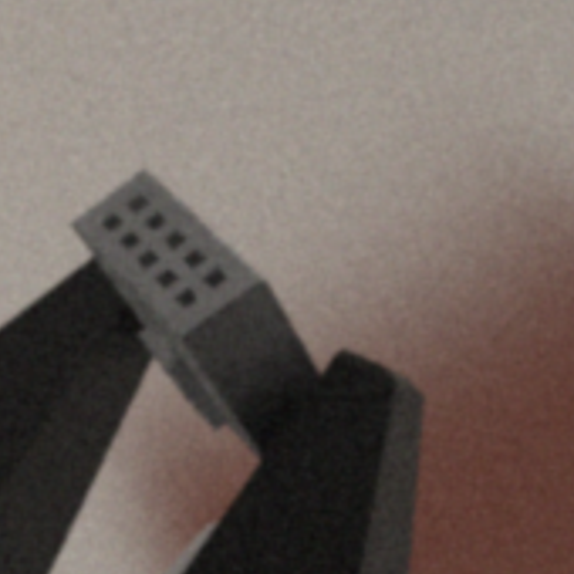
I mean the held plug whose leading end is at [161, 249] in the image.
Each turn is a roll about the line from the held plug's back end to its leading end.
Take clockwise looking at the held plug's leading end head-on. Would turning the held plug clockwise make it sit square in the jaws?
no
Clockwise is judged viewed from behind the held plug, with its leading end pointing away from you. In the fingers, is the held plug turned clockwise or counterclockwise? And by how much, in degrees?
21 deg counterclockwise
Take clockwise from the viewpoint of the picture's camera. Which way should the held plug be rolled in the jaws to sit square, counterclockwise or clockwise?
counterclockwise
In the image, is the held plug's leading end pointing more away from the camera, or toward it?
toward
